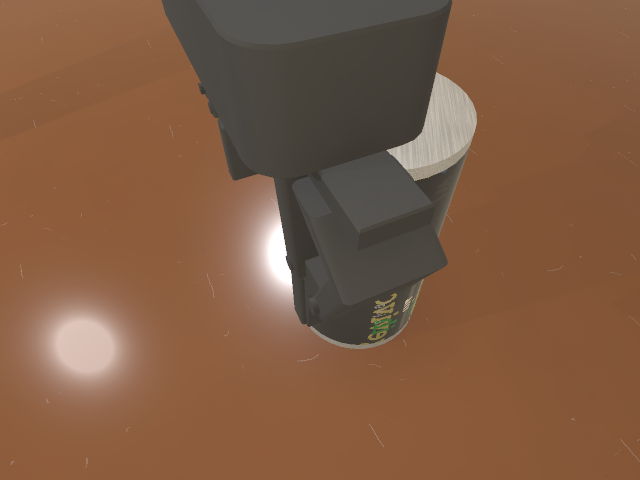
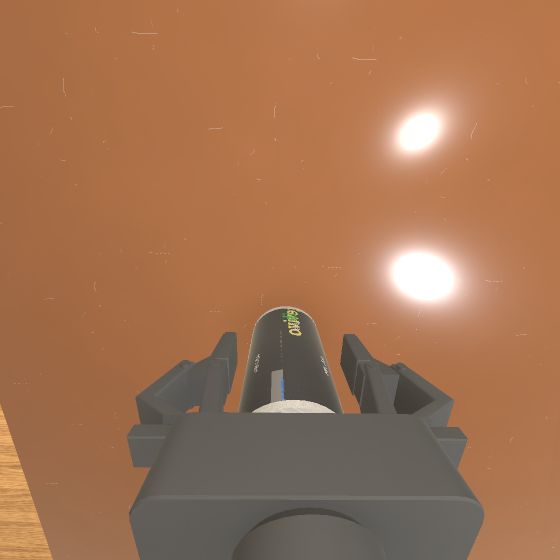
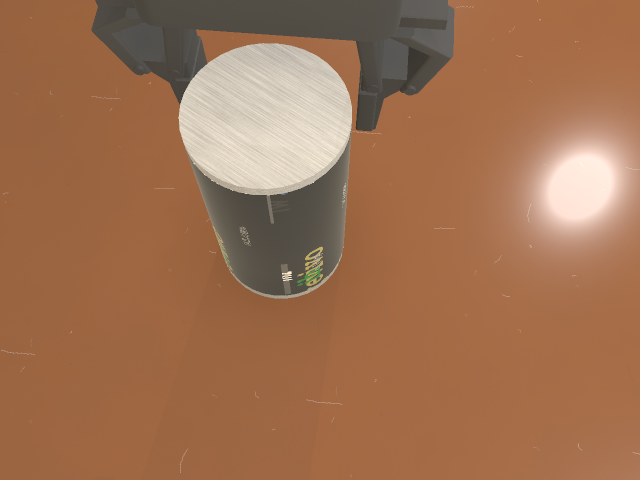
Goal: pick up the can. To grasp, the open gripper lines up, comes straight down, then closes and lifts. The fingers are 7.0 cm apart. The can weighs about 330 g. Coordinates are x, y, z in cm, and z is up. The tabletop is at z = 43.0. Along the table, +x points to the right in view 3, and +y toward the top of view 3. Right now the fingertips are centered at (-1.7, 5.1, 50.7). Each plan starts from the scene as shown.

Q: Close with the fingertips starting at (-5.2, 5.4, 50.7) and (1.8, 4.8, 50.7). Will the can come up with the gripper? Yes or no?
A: No

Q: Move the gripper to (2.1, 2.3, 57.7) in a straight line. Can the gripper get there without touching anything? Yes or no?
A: No

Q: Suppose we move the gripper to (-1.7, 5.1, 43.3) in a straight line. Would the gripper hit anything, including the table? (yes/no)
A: yes

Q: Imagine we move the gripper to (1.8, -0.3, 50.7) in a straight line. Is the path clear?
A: No
